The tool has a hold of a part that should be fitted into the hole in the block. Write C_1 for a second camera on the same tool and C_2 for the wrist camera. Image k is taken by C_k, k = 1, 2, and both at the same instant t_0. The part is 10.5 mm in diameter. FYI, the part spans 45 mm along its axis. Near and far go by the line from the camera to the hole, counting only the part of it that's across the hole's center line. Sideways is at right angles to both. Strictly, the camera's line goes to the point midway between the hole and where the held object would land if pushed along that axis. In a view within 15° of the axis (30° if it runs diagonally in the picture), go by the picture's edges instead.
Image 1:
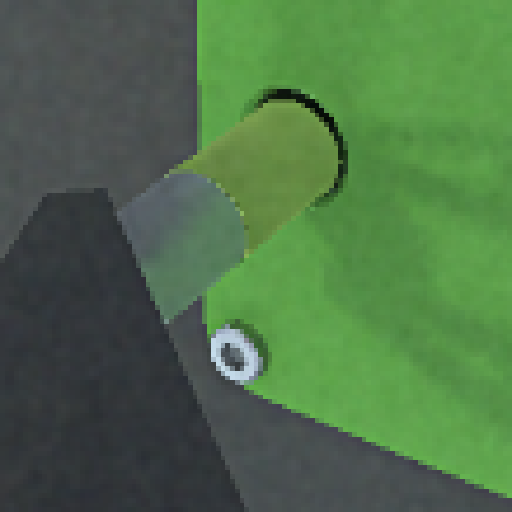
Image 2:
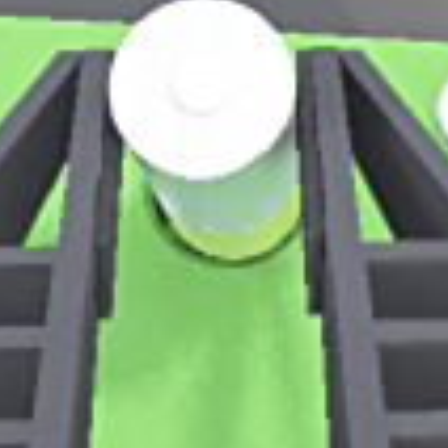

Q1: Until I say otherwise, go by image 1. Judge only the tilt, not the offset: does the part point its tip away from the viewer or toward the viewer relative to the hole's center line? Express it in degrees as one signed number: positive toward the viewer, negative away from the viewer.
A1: -0.9

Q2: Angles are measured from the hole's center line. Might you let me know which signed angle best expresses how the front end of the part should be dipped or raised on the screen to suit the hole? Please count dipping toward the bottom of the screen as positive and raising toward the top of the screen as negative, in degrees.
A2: +3.4°

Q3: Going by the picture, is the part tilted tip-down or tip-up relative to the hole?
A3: tip-up

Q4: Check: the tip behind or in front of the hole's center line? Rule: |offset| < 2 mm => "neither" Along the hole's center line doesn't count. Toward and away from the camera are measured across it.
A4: neither

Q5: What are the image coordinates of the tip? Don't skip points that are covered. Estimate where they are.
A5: (295, 147)

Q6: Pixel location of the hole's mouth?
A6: (292, 147)

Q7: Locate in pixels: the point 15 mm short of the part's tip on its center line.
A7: (209, 214)

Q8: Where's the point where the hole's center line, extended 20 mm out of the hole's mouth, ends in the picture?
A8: (166, 229)

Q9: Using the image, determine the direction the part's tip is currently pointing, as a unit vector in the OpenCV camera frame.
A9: [0.54, -0.40, 0.74]

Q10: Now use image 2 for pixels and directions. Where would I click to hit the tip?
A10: (234, 189)

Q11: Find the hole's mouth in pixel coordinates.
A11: (229, 181)

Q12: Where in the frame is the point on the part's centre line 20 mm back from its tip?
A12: (221, 149)

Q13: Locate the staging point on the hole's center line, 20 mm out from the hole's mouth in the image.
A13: (227, 126)

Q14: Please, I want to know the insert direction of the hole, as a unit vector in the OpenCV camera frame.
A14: [-0.08, 0.32, 0.94]

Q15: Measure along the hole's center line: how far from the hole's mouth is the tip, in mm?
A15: 0.4 mm

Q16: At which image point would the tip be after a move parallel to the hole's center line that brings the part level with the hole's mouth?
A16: (234, 190)

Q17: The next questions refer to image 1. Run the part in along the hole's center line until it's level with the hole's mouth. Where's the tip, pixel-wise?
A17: (298, 145)
